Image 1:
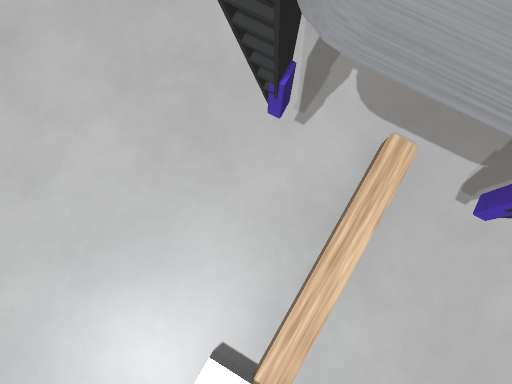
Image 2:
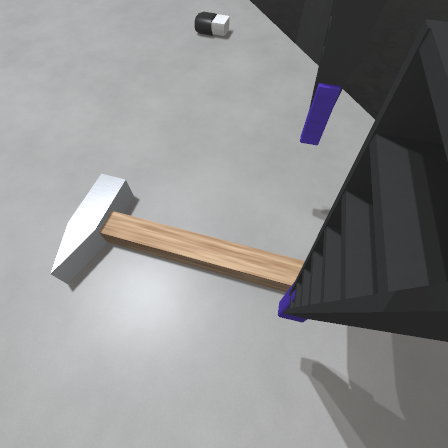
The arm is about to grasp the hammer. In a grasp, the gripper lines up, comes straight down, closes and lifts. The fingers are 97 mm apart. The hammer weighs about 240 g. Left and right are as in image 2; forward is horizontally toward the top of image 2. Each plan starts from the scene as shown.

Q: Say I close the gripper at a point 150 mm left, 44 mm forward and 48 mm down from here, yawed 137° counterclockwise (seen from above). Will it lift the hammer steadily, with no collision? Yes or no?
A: No

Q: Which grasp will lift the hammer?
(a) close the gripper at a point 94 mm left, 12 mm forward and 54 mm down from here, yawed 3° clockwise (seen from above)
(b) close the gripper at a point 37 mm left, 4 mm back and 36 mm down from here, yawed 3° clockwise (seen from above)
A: (a)

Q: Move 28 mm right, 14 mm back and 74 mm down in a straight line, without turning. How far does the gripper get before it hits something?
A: About 69 mm

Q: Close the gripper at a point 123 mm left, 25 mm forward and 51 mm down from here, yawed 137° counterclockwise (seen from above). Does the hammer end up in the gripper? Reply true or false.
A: true

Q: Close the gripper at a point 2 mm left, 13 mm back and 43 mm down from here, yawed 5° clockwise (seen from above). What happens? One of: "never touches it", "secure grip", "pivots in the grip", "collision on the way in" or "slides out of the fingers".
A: never touches it

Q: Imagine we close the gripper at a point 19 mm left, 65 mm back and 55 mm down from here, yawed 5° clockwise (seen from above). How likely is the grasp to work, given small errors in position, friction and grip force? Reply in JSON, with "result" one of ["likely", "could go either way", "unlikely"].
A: {"result": "unlikely"}

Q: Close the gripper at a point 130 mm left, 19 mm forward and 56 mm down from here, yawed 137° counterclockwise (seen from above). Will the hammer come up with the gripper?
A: Yes.
